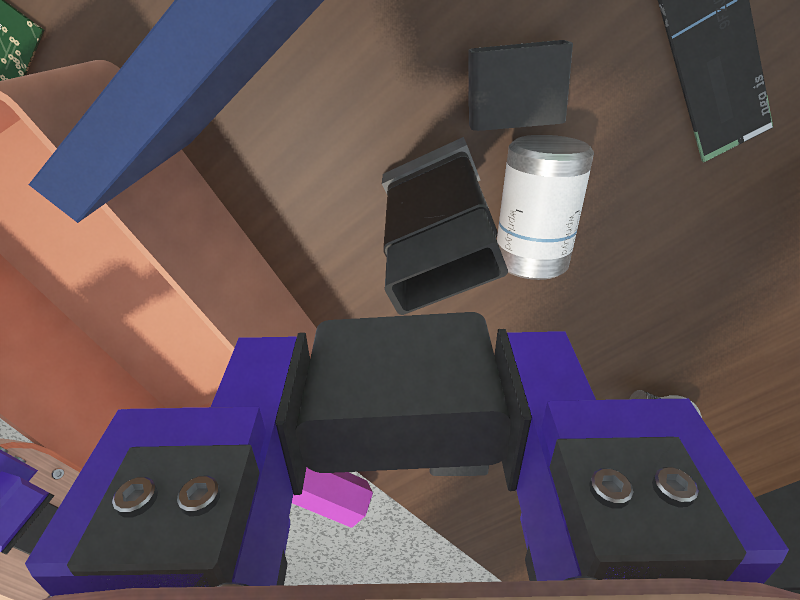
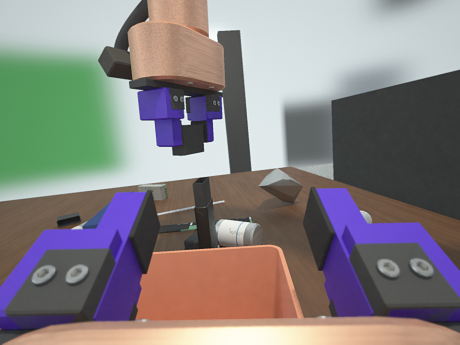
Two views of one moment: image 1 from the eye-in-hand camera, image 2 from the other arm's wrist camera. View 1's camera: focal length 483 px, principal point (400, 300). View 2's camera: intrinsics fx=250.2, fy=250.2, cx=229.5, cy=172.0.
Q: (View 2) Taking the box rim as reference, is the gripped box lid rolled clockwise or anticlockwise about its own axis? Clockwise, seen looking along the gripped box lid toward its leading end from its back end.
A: clockwise
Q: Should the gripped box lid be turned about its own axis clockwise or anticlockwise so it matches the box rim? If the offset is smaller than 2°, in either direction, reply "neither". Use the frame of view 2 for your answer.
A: anticlockwise
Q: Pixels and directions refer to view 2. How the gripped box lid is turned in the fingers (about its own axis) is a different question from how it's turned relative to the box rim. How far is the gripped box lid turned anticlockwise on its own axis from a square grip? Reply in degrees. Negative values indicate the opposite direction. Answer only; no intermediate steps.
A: 3
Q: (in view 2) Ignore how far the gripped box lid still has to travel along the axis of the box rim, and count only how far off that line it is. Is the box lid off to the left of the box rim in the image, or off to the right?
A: It's off to the left.
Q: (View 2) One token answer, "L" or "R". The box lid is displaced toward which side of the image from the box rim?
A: L
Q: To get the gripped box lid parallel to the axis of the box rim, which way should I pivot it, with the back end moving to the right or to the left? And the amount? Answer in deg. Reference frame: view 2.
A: left, 3°
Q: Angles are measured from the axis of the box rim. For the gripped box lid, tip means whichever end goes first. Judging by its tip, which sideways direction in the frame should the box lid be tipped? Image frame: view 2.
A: Right
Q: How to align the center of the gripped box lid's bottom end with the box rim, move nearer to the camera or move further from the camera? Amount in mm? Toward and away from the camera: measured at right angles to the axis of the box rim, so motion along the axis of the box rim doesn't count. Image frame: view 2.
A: further, 8.8 mm
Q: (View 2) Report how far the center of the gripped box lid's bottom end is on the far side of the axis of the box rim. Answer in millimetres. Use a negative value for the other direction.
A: -8.8
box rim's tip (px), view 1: (445, 280)
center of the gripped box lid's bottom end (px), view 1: (401, 341)
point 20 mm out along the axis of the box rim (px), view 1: (451, 320)
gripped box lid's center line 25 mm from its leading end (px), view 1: (403, 427)
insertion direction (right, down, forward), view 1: [0.00, -0.54, 0.84]
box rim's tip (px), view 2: (201, 180)
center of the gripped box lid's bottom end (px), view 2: (189, 153)
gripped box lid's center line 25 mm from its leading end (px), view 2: (187, 128)
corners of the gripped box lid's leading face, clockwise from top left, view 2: (170, 155), (193, 151), (205, 151), (183, 155)
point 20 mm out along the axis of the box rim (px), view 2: (199, 161)
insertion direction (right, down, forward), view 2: [0.10, 0.98, 0.16]
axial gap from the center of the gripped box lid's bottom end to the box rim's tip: 30.5 mm
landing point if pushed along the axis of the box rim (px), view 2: (192, 182)
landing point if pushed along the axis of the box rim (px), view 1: (402, 276)
